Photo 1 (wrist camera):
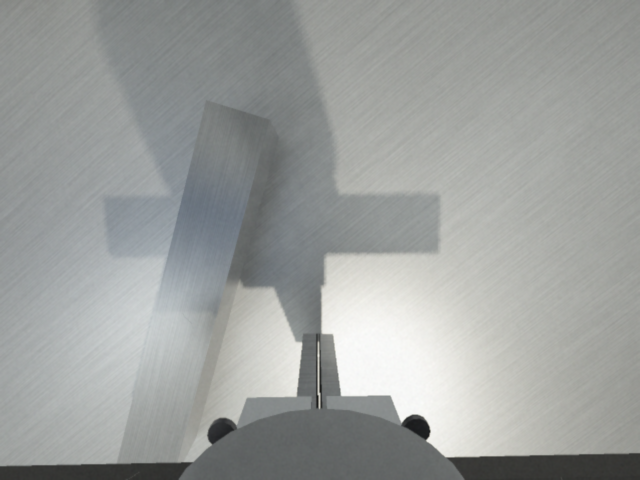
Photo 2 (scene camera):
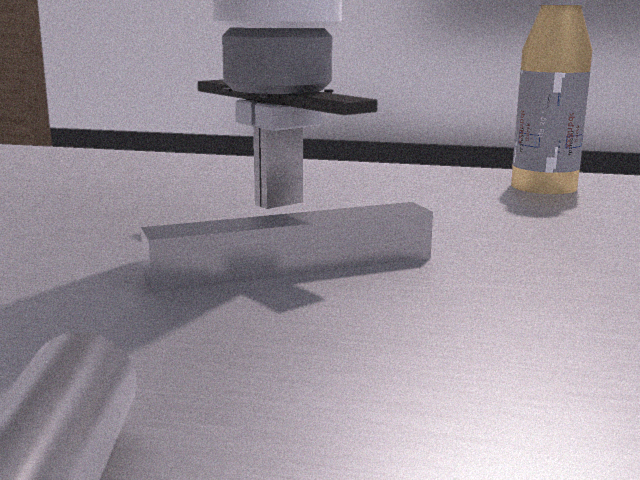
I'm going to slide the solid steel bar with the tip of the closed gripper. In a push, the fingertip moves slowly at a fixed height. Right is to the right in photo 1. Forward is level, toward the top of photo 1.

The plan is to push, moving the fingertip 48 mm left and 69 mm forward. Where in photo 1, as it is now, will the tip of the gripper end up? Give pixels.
(183, 180)

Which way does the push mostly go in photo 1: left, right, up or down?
up

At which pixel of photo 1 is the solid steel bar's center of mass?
(200, 296)

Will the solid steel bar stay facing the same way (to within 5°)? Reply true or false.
false

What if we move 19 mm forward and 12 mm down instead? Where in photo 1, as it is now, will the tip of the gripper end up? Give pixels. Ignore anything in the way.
(318, 305)

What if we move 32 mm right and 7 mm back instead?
(402, 379)
